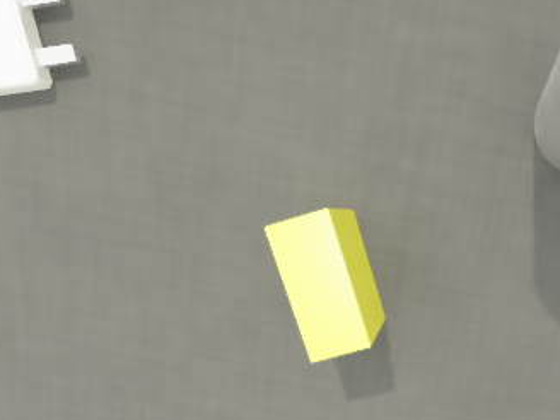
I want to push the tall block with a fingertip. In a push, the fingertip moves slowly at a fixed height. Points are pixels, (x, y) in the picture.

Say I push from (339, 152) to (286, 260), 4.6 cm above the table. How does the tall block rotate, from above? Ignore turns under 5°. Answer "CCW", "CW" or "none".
CCW
